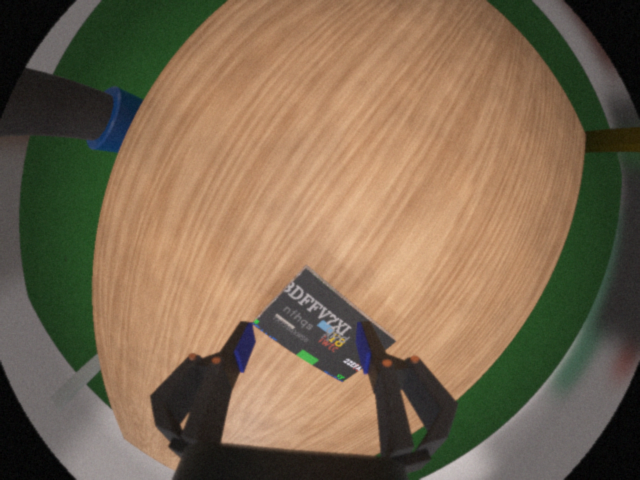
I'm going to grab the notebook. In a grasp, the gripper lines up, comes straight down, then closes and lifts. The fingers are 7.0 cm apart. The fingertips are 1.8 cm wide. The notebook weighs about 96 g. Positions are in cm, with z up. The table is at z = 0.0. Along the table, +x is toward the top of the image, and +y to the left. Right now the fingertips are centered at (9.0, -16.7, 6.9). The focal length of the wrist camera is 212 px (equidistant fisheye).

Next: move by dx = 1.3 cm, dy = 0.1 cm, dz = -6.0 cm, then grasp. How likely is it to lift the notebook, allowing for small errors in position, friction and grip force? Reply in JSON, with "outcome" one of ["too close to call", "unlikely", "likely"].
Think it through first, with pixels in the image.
Open fingertips: (268, 282) and (344, 282)
Their height above the table: 0.9 cm
Way in: clear.
The fingers overlap it by 0.2 cm from their tips.
They meet a corner or a slope.
That's too steep for friction to hold.
Answer: {"outcome": "unlikely"}
